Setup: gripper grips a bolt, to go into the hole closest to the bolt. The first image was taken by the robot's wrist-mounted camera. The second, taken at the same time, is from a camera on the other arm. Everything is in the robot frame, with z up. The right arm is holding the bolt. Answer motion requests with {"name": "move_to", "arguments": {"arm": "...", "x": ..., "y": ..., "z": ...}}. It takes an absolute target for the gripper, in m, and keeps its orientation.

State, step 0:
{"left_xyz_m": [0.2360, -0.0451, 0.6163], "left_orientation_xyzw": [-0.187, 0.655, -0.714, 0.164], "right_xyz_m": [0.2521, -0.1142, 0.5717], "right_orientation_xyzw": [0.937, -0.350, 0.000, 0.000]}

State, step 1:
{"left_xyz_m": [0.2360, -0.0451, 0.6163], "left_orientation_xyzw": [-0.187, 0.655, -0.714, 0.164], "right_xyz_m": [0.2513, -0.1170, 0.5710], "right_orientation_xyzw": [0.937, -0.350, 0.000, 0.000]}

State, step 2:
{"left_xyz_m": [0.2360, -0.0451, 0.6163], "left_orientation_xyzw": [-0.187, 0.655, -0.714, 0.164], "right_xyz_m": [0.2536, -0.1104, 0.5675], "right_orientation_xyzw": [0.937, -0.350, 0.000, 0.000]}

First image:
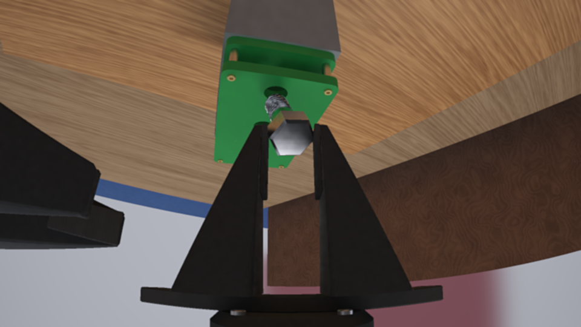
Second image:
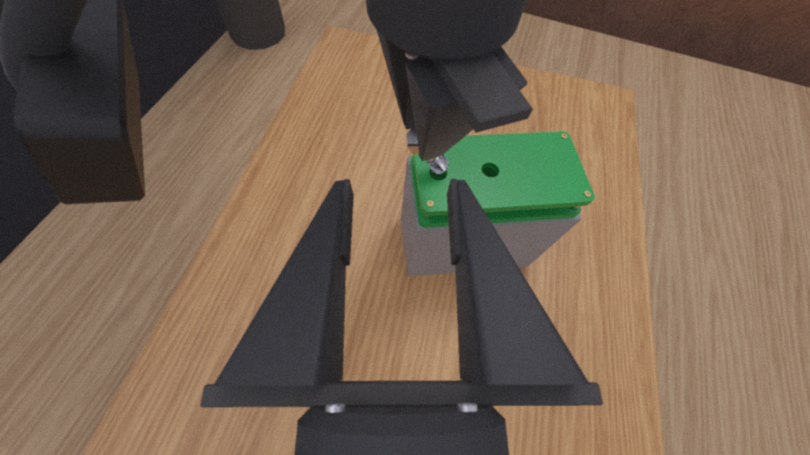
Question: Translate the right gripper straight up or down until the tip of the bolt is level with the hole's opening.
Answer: {"name": "move_to", "arguments": {"arm": "right", "x": 0.2536, "y": -0.1104, "z": 0.5617}}
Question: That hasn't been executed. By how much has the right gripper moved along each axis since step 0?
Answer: [0.0015, 0.0038, -0.0042]
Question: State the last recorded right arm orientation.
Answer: [0.937, -0.350, 0.000, 0.000]
